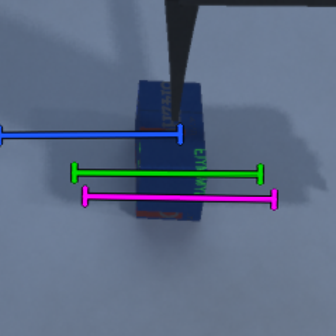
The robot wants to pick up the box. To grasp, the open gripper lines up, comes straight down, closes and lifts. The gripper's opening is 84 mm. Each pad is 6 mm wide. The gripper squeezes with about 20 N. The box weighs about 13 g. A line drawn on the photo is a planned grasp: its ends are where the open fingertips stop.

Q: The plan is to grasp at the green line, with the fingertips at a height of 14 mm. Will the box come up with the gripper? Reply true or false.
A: true
